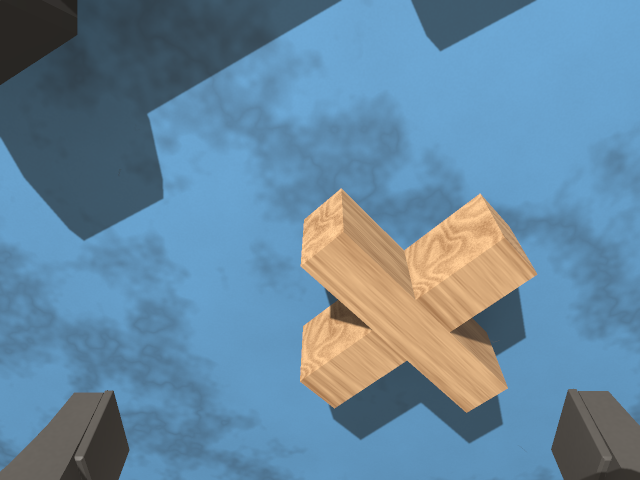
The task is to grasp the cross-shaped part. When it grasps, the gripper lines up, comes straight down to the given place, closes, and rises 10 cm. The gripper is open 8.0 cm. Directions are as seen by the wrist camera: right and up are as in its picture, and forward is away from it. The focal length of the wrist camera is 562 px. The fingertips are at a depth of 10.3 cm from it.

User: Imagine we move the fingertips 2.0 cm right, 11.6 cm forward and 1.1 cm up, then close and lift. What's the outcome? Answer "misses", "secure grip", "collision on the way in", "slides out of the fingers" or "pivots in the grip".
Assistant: secure grip

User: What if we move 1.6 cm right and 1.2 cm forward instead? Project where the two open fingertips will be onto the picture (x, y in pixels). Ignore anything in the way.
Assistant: (222, 401) and (614, 400)
